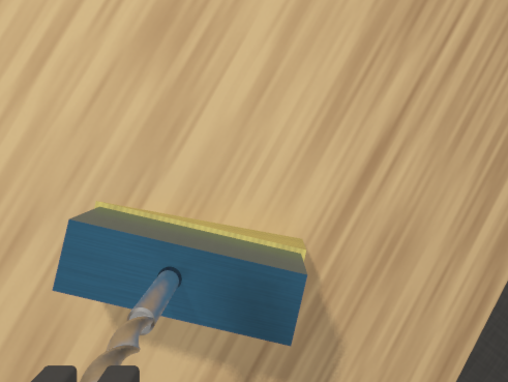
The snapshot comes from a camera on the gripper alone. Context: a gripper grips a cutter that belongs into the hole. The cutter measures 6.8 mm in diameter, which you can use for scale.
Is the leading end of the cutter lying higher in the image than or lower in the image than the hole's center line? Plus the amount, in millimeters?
0.1 mm lower

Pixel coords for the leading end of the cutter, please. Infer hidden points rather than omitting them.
(168, 280)

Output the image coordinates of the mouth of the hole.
(169, 279)

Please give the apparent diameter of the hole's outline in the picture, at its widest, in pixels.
23

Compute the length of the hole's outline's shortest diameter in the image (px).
22

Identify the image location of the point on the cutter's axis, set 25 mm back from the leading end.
(150, 306)

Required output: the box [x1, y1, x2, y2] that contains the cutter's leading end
[159, 272, 177, 289]

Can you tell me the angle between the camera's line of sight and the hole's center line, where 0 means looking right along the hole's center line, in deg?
18.0

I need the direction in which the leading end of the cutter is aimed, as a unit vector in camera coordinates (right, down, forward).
[0.00, 0.00, 1.00]

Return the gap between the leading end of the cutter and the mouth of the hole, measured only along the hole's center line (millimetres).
1.8

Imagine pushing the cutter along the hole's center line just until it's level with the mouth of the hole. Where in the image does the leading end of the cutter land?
(169, 279)
